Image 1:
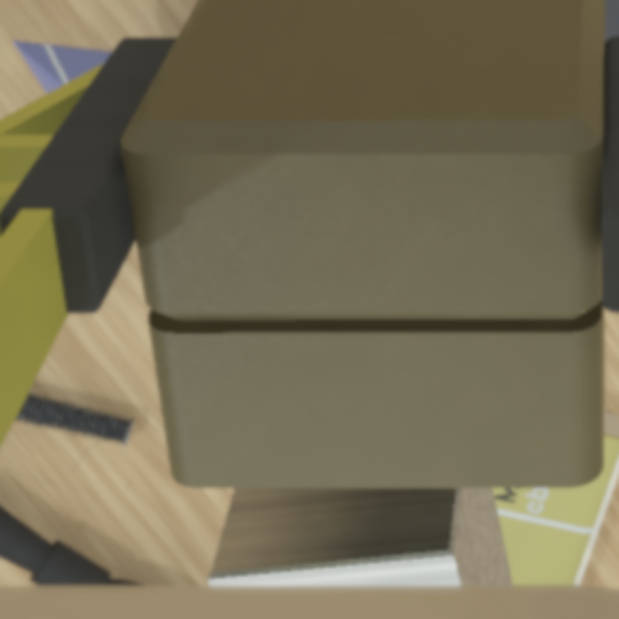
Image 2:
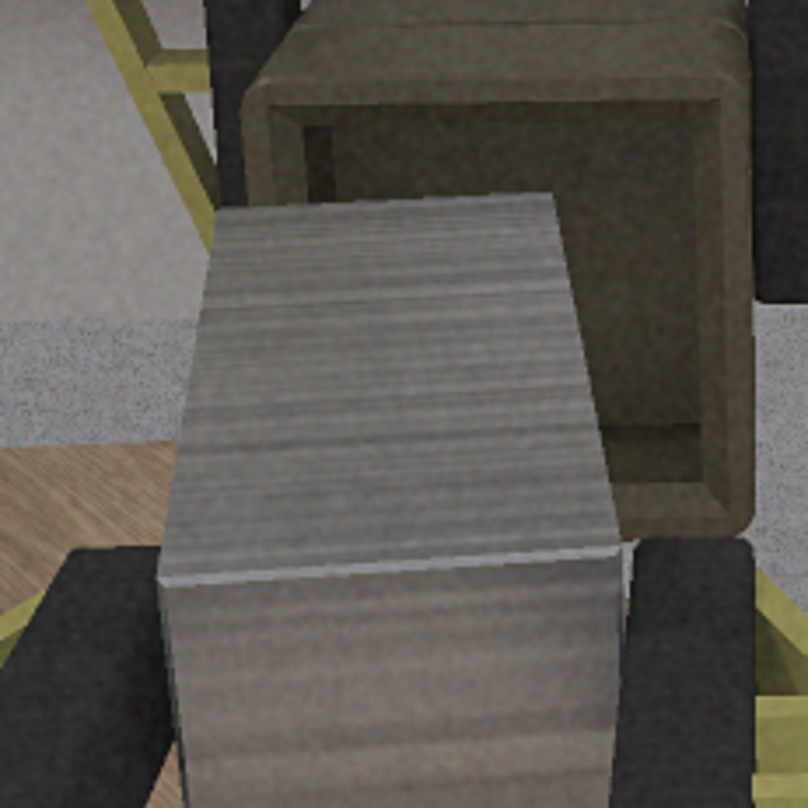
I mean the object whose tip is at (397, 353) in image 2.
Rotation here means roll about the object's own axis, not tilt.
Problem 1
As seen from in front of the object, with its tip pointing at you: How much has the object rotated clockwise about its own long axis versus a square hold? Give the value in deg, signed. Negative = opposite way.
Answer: 0
